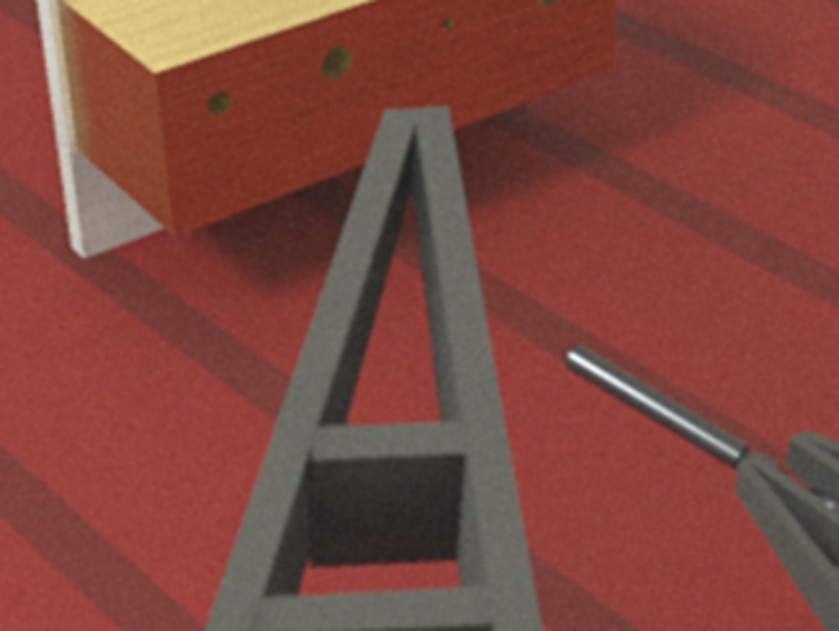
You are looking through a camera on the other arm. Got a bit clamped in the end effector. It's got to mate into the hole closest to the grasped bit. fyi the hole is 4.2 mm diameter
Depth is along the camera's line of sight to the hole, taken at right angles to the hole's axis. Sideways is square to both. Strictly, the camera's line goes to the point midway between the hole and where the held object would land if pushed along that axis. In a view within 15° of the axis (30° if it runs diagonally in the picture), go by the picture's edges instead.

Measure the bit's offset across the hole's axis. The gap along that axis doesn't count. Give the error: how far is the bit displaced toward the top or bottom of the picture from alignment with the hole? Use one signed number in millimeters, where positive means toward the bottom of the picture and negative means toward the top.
-2.2 mm
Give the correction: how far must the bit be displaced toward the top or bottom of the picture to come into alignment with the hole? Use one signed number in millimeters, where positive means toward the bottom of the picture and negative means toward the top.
+2.2 mm
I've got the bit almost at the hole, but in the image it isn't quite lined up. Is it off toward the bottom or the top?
top
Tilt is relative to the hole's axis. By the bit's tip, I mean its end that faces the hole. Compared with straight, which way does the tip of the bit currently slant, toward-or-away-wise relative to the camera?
Toward the camera
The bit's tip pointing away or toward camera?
toward
